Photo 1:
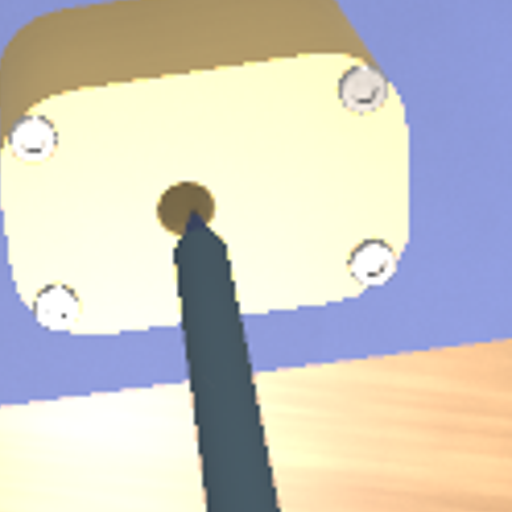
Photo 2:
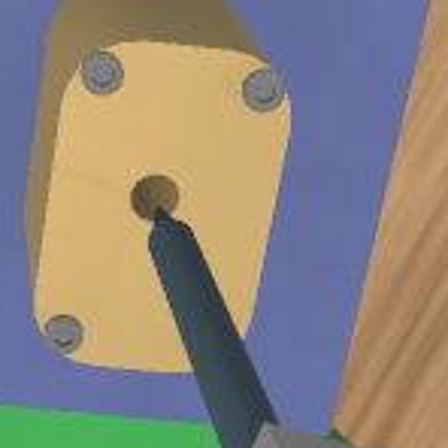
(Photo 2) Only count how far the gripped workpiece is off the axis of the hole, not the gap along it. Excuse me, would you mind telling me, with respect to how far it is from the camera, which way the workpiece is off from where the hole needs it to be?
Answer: Too far from the camera

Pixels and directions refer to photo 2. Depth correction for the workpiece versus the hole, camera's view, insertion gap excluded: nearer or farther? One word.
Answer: nearer

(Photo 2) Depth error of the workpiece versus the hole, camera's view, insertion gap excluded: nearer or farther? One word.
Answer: farther

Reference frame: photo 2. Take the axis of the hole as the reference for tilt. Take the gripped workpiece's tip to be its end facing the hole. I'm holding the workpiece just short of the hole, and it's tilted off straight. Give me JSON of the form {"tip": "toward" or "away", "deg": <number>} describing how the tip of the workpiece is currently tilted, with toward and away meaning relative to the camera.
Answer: {"tip": "away", "deg": 2}

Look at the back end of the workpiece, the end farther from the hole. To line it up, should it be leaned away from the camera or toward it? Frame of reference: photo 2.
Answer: Away

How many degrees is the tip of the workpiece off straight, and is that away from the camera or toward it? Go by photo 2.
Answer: 2°, away from the camera
